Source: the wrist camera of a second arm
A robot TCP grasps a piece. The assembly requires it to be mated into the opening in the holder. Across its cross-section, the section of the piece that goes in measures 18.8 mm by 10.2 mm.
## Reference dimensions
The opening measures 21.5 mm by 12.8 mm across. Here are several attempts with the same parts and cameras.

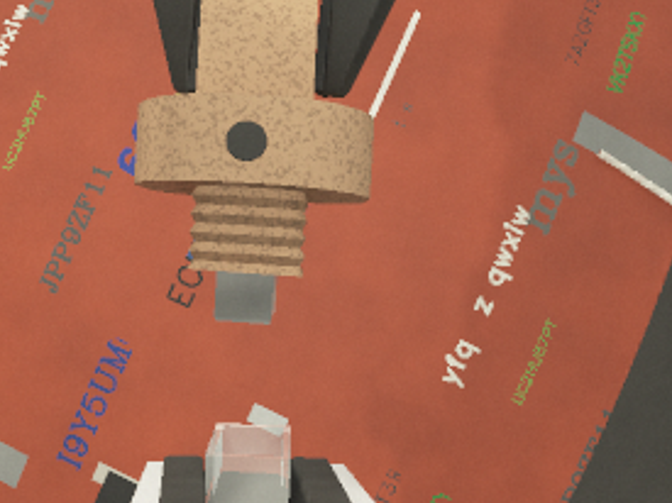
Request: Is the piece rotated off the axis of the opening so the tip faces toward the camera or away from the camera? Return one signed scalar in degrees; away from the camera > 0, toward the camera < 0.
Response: +0.1

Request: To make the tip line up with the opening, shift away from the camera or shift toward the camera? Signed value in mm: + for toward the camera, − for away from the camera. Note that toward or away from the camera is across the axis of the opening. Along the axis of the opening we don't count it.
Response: -1.7

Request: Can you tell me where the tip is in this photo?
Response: (246, 317)

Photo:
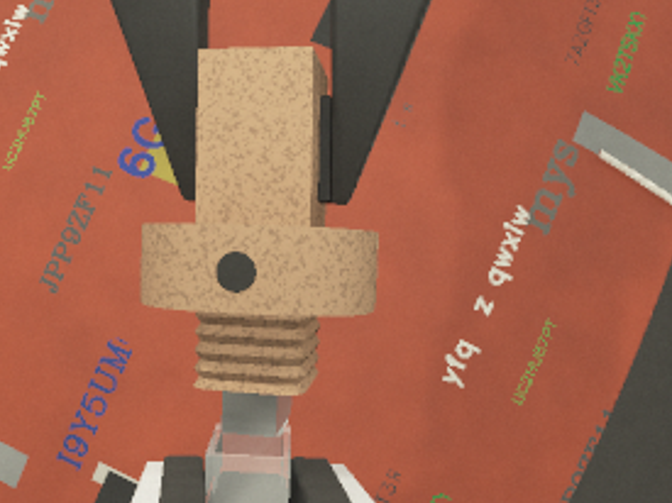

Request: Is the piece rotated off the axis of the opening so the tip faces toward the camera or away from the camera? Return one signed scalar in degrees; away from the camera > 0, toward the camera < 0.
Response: 0.0

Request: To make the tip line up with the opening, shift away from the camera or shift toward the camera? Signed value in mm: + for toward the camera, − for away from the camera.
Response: -1.3

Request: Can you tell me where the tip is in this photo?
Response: (257, 424)

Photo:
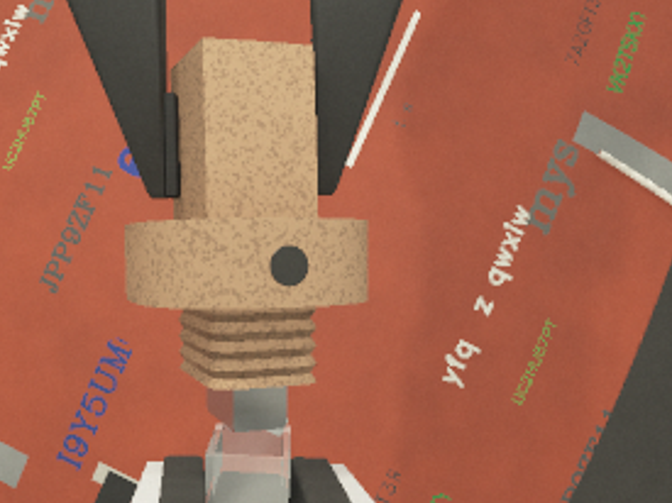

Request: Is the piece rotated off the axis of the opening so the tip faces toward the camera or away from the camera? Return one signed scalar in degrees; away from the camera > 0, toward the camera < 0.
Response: 0.0

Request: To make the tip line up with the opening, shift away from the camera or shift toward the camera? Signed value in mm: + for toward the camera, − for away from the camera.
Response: -2.2

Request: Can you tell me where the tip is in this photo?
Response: (244, 419)

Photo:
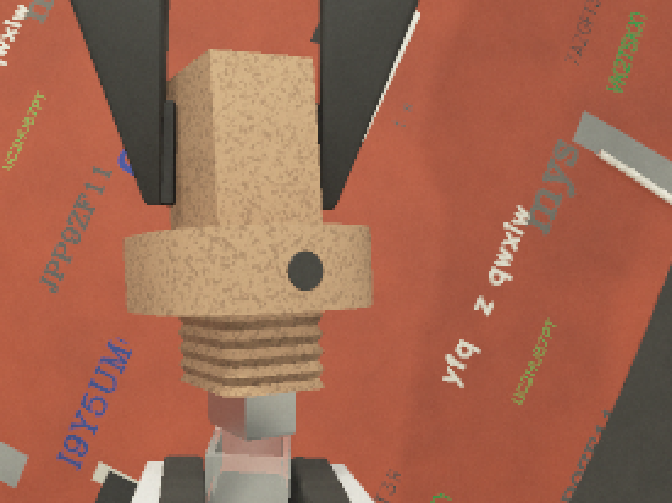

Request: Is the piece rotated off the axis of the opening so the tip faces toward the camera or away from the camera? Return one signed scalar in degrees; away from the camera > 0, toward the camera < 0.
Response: -2.0

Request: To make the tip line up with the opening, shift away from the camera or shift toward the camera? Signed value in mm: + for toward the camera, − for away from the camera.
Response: -2.0

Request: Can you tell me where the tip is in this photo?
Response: (250, 428)

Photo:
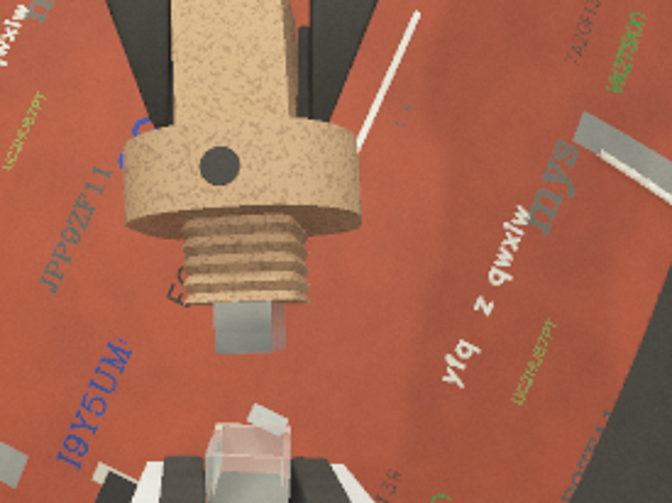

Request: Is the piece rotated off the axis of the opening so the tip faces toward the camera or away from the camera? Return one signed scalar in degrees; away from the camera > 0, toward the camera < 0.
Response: -6.4

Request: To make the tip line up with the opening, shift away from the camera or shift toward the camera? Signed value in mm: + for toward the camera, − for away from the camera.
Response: -4.4

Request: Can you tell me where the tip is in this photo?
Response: (252, 351)
